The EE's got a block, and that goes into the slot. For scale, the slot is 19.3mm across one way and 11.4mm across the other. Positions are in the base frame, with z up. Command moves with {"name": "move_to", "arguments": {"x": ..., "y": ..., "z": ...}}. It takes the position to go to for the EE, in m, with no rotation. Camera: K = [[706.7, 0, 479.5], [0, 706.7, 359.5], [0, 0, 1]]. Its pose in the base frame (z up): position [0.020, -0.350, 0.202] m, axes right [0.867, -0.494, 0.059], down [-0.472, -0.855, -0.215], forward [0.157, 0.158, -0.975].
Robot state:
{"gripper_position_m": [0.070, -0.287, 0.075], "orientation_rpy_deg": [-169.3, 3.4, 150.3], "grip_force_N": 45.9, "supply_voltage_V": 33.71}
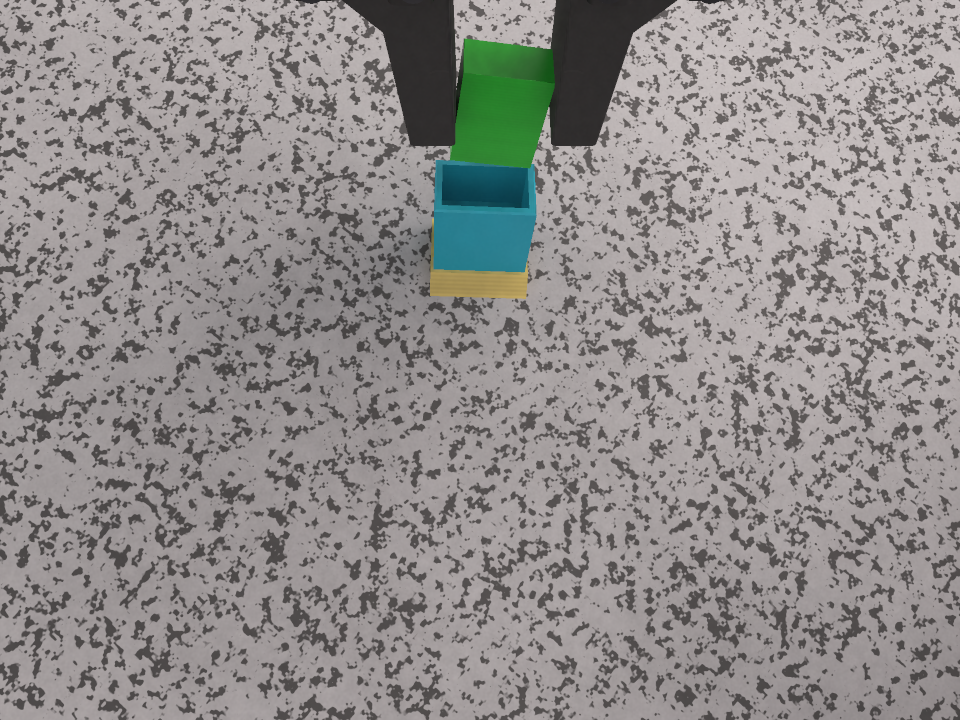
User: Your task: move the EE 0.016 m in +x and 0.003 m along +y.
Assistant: {"name": "move_to", "arguments": {"x": 0.086, "y": -0.284, "z": 0.075}}

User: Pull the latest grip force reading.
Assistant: 45.9 N
